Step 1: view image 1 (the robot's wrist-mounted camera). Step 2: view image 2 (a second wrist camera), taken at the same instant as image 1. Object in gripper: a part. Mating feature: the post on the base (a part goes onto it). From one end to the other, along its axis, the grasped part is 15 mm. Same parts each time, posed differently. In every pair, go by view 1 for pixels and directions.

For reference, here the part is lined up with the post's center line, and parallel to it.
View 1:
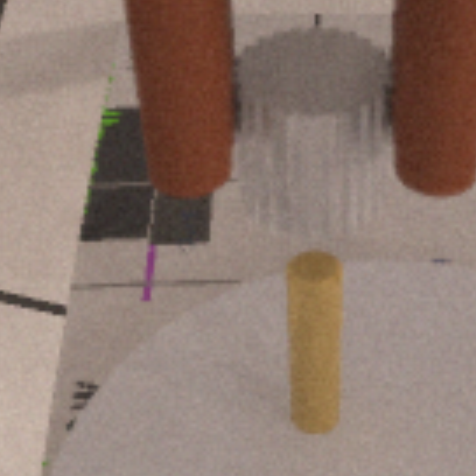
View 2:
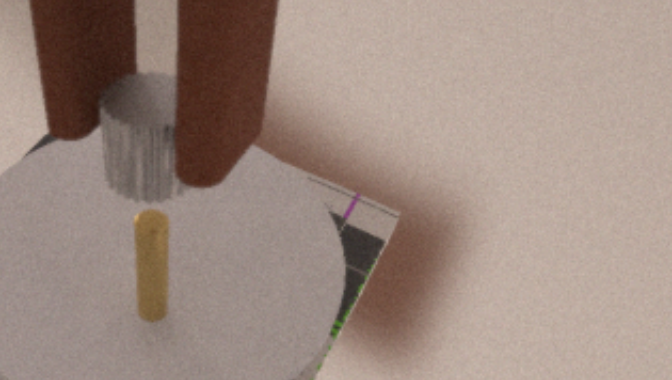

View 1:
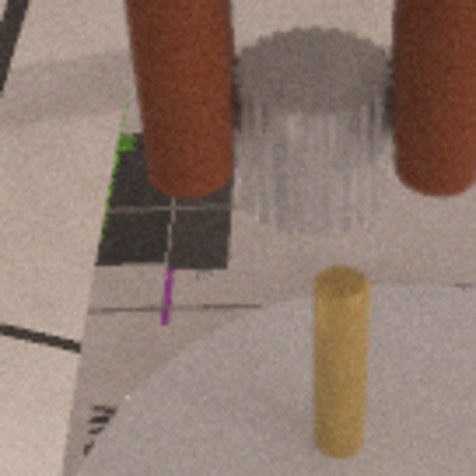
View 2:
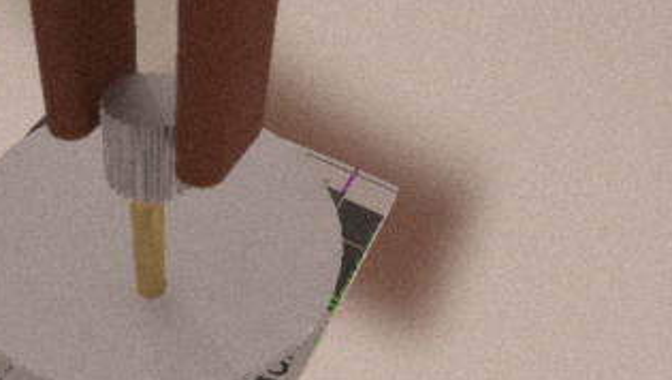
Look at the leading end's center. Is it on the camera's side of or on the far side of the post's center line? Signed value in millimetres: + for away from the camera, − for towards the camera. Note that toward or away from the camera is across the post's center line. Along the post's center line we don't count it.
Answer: +2.6
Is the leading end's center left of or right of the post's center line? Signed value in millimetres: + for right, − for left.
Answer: -2.8
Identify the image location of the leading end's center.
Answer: x=313, y=189
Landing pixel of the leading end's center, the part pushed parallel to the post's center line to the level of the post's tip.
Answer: x=314, y=264
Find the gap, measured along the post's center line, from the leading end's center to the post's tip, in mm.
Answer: 10.0 mm

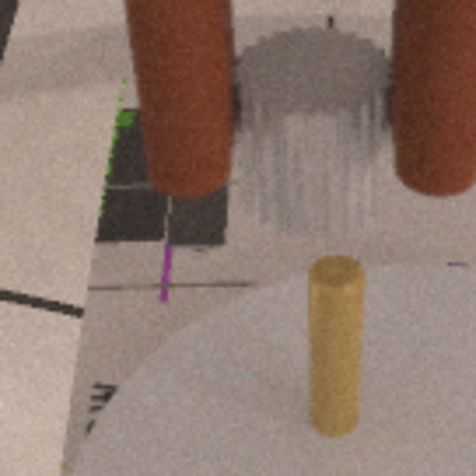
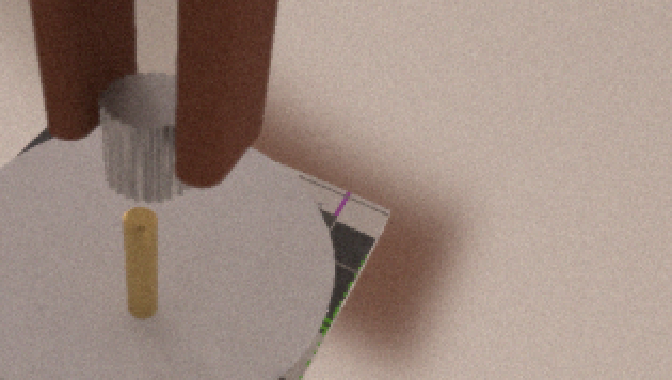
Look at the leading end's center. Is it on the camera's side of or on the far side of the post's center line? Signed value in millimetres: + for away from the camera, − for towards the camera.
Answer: +0.1
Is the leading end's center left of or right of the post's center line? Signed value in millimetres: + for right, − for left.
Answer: -2.3
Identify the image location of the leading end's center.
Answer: x=313, y=189
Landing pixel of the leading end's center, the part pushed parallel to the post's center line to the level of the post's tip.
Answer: x=314, y=269
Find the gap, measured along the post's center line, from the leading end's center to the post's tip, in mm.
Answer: 11.3 mm

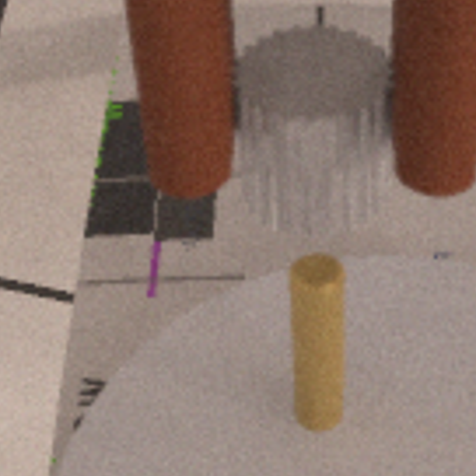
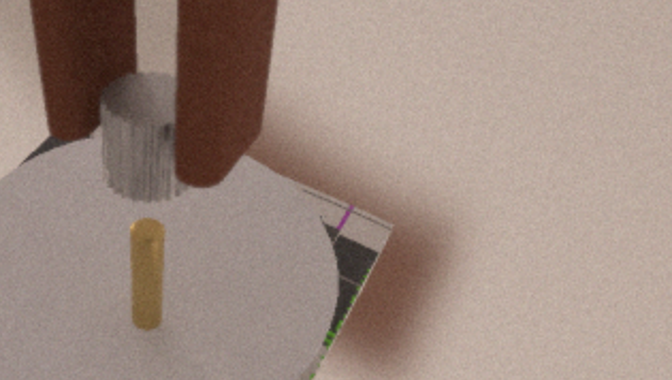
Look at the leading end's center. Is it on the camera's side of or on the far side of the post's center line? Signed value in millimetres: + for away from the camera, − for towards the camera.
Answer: -0.1
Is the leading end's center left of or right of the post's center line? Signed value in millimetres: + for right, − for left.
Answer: 0.0
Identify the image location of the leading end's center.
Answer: x=315, y=186
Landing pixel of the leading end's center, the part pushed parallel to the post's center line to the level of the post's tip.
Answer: x=317, y=270
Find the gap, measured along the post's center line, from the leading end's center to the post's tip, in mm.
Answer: 12.2 mm

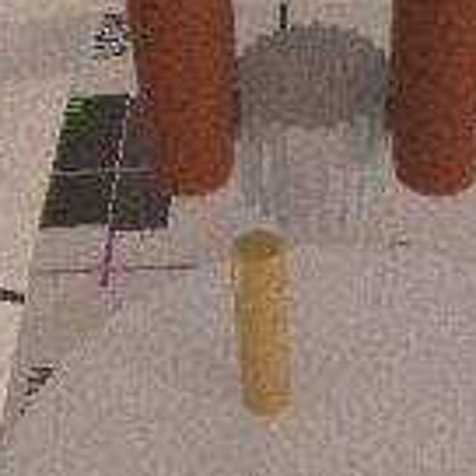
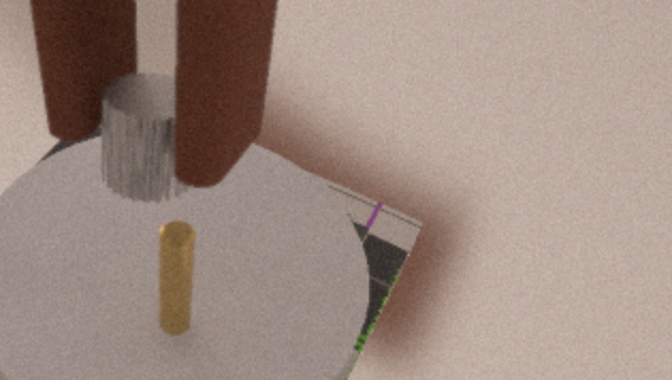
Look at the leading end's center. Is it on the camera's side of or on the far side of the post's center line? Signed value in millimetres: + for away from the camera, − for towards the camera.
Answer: -0.7
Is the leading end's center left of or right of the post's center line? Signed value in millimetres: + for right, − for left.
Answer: +5.6
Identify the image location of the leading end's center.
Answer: x=312, y=180
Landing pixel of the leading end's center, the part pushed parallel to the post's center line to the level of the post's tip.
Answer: x=313, y=247
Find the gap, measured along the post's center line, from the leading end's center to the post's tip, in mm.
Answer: 9.3 mm
